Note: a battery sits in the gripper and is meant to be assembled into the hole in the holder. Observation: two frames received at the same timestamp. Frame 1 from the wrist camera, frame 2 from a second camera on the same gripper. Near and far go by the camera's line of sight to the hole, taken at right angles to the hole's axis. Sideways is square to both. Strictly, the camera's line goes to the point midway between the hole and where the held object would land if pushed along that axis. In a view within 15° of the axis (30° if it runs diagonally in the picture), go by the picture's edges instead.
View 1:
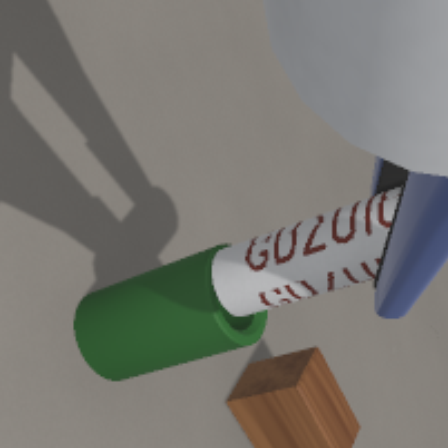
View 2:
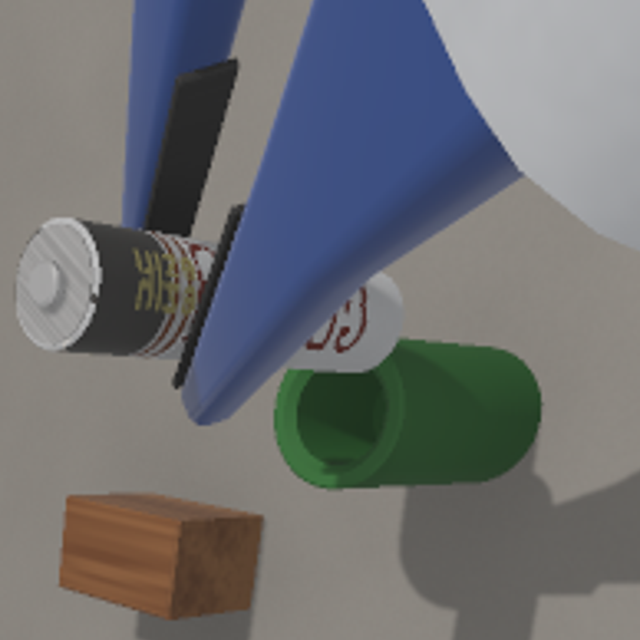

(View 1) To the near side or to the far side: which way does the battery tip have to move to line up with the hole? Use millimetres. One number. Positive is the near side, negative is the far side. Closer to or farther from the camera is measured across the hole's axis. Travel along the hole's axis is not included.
-11.5
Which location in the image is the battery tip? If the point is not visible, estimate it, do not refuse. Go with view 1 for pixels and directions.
[231, 283]
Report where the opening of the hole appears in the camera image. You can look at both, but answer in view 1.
[239, 294]
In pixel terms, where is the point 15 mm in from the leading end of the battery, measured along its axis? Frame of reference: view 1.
[313, 257]
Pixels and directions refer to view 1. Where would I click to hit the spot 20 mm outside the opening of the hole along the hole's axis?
[339, 262]
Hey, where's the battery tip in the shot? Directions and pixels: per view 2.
[361, 321]
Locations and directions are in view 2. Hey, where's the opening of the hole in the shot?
[334, 412]
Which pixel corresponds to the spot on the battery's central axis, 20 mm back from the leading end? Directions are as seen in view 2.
[239, 307]
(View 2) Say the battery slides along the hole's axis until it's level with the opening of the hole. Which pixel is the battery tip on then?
[396, 325]
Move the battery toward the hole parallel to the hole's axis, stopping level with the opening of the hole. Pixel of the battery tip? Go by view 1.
[198, 294]
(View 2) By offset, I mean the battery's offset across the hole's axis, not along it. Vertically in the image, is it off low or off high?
High
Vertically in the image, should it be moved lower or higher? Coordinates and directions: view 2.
Lower
